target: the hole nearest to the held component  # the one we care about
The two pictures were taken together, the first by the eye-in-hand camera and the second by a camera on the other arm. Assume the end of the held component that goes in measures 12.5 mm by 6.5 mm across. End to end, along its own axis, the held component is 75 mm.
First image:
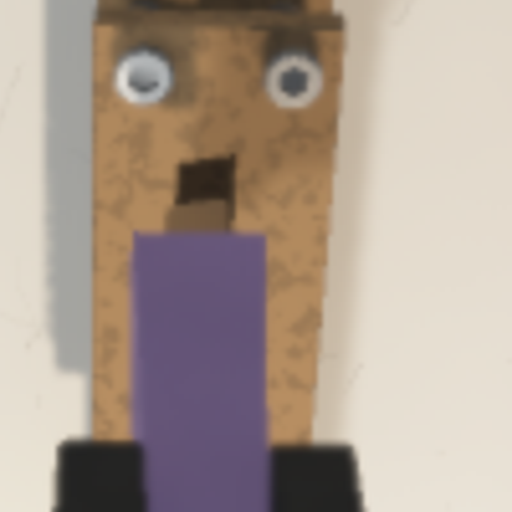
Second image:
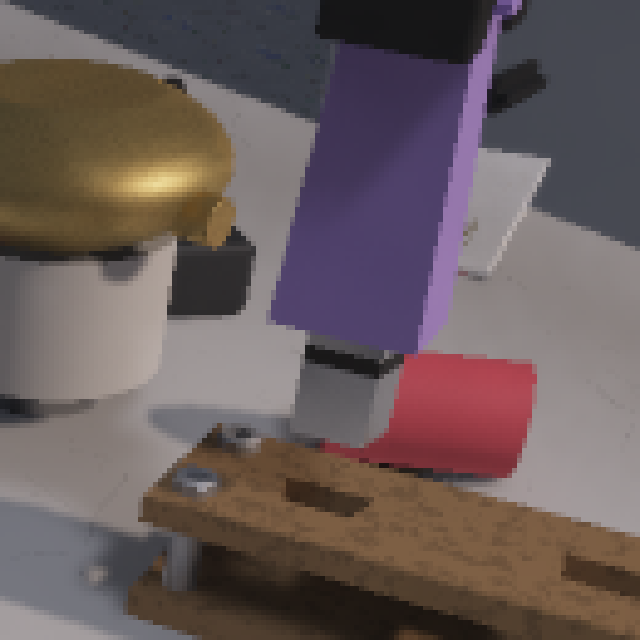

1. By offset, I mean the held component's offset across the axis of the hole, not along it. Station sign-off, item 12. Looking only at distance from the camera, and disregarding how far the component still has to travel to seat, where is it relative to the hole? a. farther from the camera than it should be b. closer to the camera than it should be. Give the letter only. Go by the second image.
b
